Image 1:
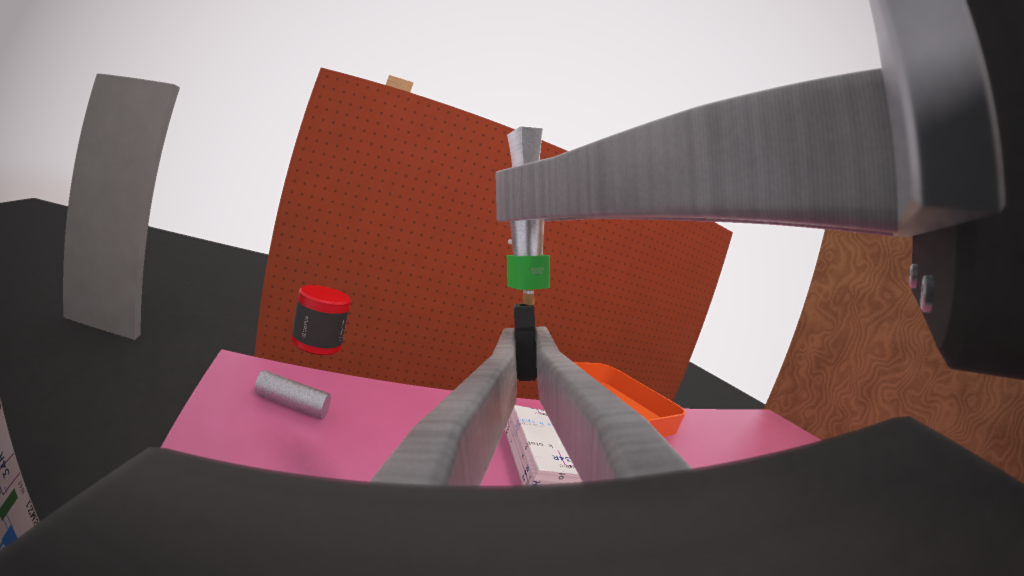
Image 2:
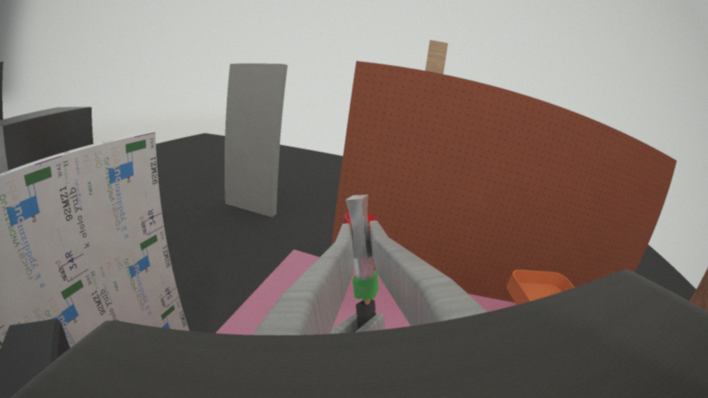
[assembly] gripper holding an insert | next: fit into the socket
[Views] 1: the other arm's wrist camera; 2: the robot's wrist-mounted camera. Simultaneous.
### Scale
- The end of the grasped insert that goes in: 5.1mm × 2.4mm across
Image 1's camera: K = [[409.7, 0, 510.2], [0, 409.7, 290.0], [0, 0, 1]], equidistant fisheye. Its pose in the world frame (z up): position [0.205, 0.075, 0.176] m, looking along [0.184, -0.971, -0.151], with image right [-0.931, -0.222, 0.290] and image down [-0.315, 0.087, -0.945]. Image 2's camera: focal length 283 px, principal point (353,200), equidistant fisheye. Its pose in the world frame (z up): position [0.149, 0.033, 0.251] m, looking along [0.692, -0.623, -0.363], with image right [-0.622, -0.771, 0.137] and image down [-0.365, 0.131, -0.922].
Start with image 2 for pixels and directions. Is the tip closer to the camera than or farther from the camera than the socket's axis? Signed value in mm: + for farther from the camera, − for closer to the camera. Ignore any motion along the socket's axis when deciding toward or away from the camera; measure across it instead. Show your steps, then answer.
Image 2: tip at (367,302), socket at (365,301)
Image 1: tip at (528,303), socket at (523,304)
Let g be the gap along the axis, d the offset away from image 2's camera, and s the offset to the right in image 2
s ≈ 1.2 mm
In image 2 it looks -0.2 mm out along the axis: 0.89 g + 0.45 d = -0.2
In image 1 it looks 1.5 mm across the axis (right is positive): -0.63 d + 0.78 s = 1.5
Solving: g = 0.2 mm, d = -0.9 mm
Answer: -0.9

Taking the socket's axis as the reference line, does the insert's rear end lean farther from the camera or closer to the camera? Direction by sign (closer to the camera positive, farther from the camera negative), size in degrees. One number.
3

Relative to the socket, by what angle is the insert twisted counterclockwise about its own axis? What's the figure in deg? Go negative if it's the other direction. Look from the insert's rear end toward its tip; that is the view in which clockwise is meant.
23

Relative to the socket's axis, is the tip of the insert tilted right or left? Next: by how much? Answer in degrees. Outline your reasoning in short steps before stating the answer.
Tip at (367,302)
50 mm back along its center line: (358,206)
If it were straight, that would be at (359,205)
The difference has a component of 1.2 px left
At about 2.15 px/mm, that's 1.2 / 2.15 = 0.6 mm
Its rear end leans asin(0.6 / 50) = 1° that way, so its tip points right
Answer: Right, 1 deg
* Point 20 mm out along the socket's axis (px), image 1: (521,241)
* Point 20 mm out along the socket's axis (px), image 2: (362,266)
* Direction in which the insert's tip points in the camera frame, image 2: [0.10, 0.98, 0.16]
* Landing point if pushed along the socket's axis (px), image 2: (367,302)
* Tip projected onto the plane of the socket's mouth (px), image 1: (528,304)

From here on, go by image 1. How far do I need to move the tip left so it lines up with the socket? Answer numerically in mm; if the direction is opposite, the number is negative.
1.5

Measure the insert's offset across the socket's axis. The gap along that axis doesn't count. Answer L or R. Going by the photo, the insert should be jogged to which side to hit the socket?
L
